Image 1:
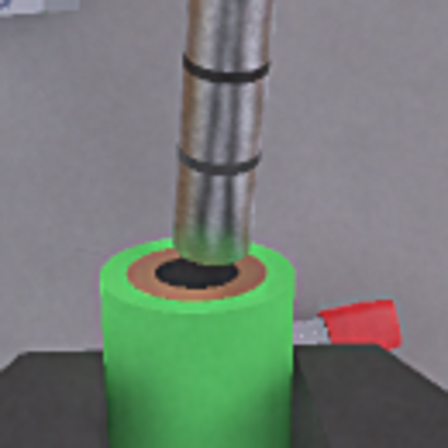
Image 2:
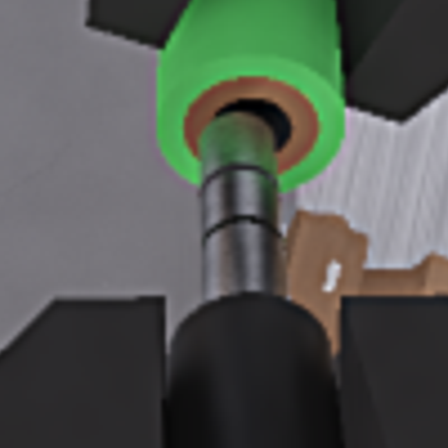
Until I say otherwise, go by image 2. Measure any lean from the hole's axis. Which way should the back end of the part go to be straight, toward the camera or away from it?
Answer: Away from the camera, by 12°.

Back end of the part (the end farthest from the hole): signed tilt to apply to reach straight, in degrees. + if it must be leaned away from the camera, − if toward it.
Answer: 12°

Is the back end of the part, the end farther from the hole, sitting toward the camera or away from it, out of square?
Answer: Toward the camera

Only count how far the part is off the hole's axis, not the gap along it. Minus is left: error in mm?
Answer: -1.2 mm

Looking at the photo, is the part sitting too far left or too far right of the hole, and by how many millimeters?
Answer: Too far left, 1.2 mm

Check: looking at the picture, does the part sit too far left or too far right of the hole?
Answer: Too far left
